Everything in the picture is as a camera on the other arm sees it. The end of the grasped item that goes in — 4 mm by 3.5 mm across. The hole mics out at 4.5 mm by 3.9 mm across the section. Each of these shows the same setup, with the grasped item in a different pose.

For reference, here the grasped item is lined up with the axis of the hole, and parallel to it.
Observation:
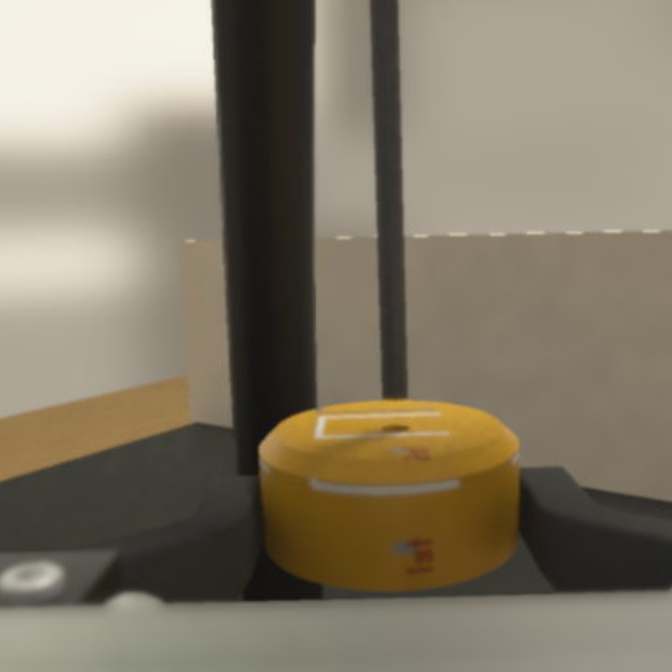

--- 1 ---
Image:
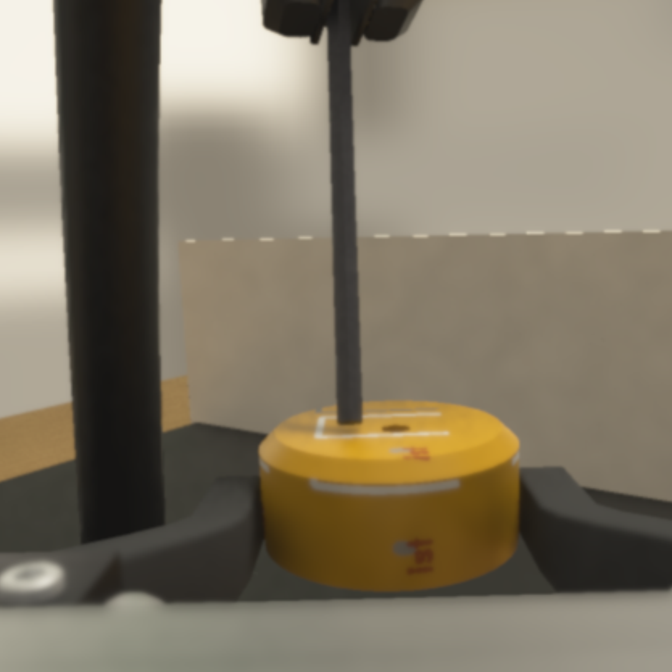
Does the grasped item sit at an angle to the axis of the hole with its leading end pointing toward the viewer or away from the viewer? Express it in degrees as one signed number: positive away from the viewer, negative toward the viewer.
-21

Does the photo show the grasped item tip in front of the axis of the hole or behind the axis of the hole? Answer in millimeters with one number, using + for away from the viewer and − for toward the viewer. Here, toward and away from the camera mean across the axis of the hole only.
-0.5
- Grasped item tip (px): [349, 424]
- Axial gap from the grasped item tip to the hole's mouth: 1.0 mm

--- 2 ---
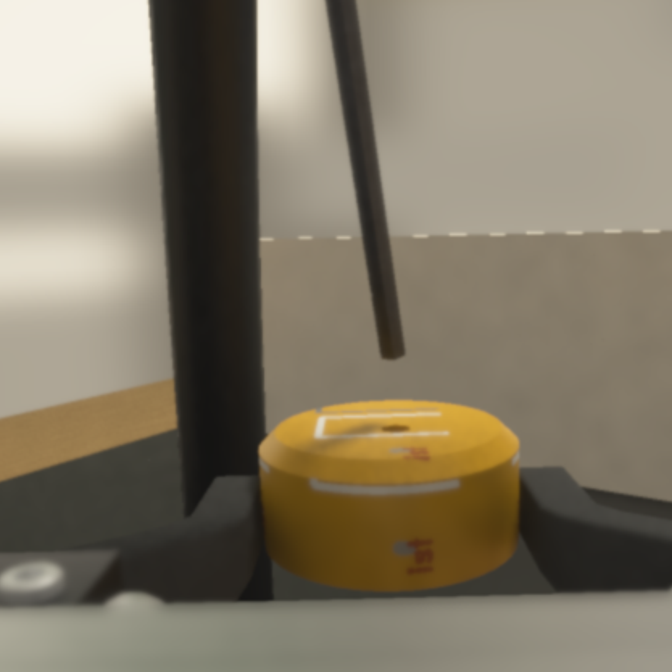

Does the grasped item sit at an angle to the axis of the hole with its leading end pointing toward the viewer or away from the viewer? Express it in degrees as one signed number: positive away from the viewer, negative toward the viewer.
15

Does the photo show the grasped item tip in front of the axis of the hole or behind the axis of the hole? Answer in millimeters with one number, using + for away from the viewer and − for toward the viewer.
4.8
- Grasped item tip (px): [392, 355]
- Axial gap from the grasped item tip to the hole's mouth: 9.5 mm
